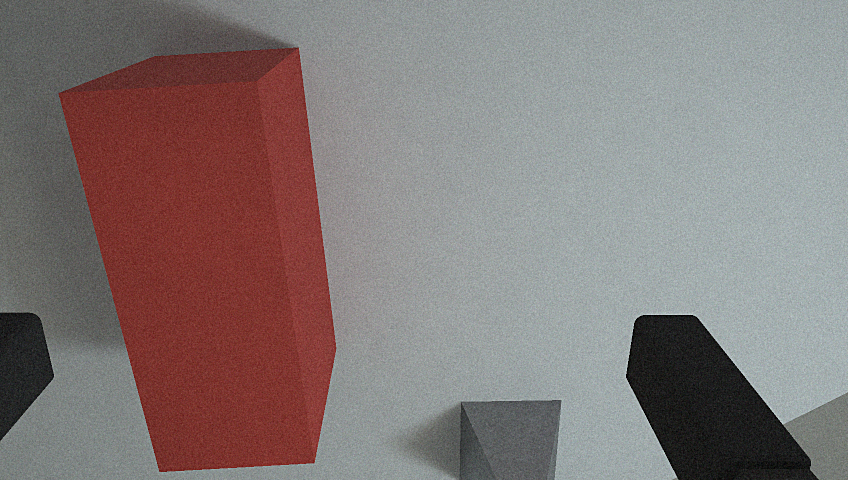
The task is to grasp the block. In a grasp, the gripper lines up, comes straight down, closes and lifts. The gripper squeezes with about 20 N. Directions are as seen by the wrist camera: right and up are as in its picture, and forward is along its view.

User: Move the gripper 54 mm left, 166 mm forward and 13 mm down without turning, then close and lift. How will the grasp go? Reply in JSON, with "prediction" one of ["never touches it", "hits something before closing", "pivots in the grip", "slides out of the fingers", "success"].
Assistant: {"prediction": "success"}

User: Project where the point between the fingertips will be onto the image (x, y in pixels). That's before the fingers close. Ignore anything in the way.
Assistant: [257, 313]

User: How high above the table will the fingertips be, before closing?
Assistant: 28 mm

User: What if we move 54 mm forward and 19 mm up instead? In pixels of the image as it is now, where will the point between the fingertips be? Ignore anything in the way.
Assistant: [369, 227]

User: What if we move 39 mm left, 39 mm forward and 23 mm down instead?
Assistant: [176, 427]
